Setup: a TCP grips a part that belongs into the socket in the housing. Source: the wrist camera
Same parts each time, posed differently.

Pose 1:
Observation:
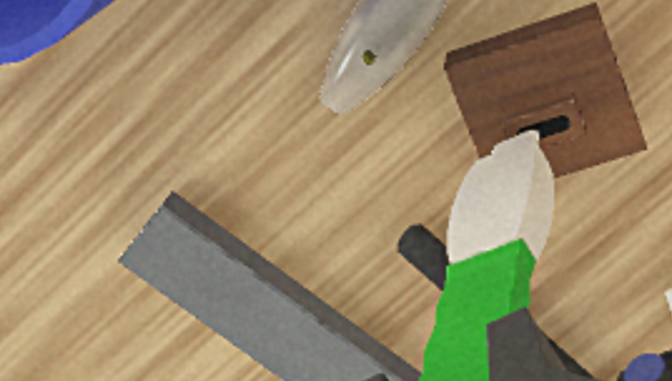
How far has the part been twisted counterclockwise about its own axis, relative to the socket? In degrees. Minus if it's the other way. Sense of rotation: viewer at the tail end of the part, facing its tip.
+9

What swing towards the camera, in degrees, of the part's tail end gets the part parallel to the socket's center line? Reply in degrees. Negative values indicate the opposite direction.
+6

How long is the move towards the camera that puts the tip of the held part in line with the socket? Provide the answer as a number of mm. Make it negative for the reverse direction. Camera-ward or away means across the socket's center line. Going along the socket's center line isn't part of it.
+2

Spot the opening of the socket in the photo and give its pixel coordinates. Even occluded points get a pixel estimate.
[543, 129]

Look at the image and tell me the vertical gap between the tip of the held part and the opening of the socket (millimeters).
1 mm

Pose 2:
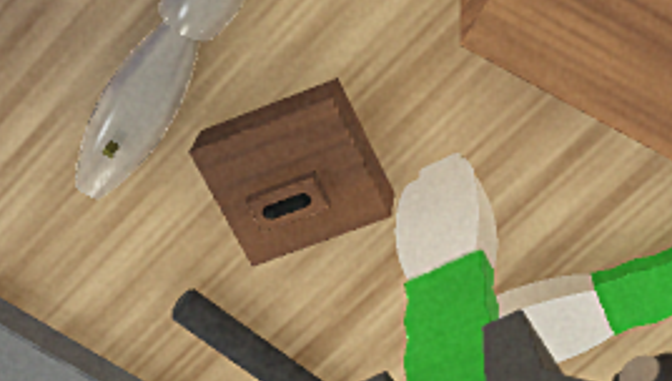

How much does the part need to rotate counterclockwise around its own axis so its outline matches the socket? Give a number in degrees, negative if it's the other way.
-3

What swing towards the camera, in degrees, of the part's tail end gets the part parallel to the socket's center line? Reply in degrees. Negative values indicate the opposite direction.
-3

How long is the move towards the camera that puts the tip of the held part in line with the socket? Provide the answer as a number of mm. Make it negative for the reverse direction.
-16

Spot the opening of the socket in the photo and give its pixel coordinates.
[286, 206]

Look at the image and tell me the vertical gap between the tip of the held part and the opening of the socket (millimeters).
1 mm

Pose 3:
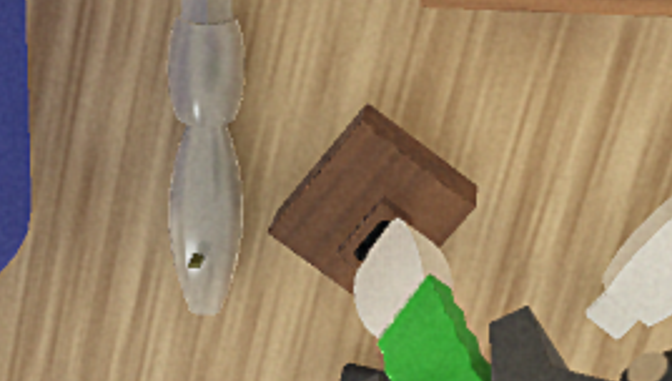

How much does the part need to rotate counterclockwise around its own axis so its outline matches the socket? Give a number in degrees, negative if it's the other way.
0

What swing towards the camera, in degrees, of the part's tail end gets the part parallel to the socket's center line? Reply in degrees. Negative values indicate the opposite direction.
-14

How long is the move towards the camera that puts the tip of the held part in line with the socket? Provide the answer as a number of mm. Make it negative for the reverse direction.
-2

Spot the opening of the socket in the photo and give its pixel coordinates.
[373, 240]

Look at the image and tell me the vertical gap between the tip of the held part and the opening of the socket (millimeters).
2 mm

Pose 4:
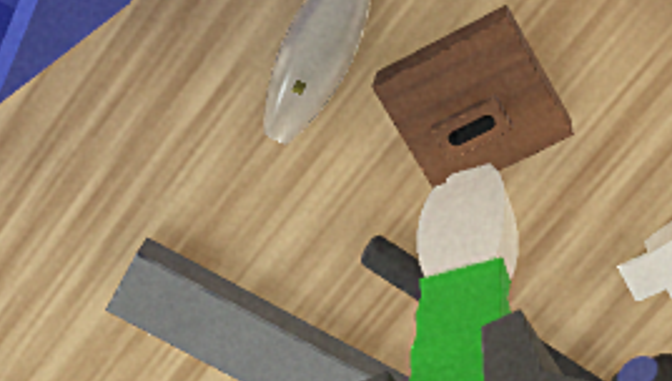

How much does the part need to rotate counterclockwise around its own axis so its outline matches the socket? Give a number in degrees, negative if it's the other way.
+11

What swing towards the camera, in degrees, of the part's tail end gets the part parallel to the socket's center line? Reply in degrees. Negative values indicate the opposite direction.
0

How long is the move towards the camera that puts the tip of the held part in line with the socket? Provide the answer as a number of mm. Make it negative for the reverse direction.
+5

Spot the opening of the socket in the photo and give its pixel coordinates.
[471, 130]

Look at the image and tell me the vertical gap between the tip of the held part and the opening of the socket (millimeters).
11 mm

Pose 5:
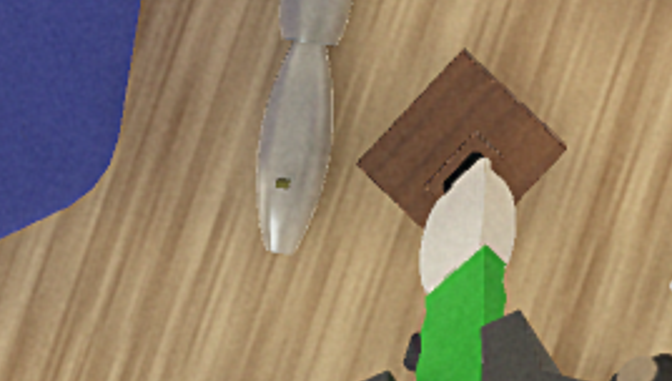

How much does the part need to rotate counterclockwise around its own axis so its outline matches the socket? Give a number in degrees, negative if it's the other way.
+3

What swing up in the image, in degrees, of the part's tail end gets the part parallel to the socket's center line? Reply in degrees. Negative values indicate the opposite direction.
+16

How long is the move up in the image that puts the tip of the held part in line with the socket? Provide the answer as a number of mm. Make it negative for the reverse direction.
0

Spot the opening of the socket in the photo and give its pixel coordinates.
[463, 173]

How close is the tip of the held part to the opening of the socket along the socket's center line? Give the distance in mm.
Hard to tell when looking along the axis: probably 0 to 13 mm. A look from the side would settle it.

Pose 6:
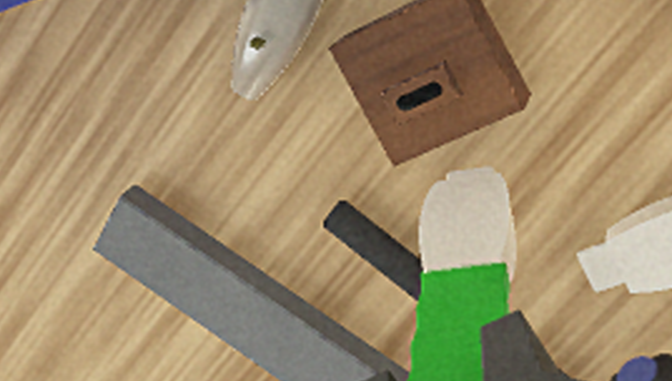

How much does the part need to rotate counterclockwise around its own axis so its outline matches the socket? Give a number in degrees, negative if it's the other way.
+20

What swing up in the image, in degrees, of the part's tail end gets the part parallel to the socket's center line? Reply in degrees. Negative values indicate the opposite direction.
+2

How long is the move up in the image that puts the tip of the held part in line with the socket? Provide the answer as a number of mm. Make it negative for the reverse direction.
+12

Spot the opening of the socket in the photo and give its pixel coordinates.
[419, 96]

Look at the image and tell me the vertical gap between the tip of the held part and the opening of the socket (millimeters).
9 mm

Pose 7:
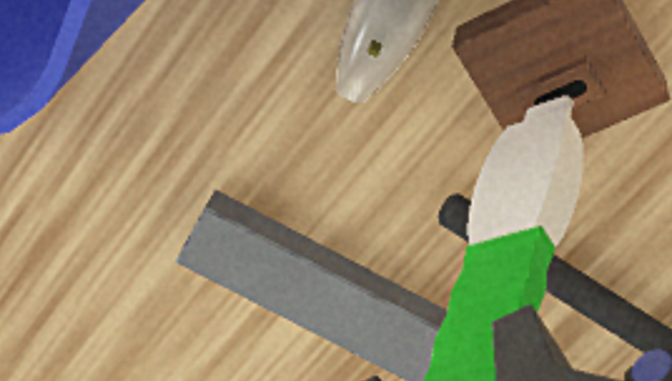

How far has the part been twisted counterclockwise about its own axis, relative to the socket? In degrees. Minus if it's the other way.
0

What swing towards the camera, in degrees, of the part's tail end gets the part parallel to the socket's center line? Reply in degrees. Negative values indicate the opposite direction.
+6

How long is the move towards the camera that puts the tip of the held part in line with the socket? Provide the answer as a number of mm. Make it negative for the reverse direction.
+1

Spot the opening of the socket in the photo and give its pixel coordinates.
[560, 95]

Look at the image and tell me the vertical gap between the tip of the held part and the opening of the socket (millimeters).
2 mm

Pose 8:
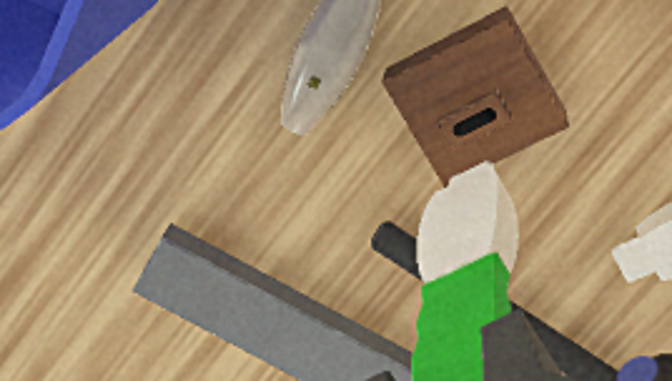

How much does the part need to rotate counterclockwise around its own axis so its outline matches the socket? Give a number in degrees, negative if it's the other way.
0

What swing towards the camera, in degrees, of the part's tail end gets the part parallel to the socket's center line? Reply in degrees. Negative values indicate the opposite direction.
0

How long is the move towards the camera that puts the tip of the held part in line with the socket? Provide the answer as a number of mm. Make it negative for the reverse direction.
0

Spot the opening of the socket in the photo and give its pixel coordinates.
[474, 122]

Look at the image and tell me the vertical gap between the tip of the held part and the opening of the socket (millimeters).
26 mm
